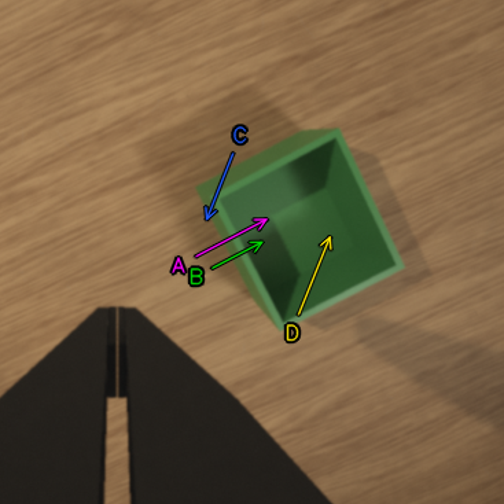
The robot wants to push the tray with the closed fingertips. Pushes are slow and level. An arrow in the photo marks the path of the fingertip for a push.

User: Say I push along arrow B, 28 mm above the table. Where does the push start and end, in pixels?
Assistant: From [212, 268] to [261, 242]

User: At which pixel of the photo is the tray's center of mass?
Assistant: [288, 222]

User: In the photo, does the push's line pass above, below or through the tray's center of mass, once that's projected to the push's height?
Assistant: Through it

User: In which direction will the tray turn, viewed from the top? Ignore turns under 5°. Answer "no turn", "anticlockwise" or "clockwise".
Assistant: no turn
